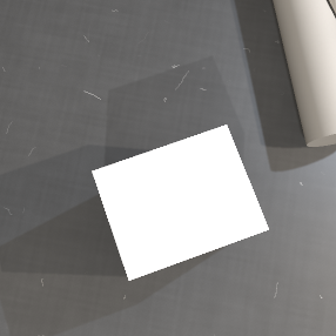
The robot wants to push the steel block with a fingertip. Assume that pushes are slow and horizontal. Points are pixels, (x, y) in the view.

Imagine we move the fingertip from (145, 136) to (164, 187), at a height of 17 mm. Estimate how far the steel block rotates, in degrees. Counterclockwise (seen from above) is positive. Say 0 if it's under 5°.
0
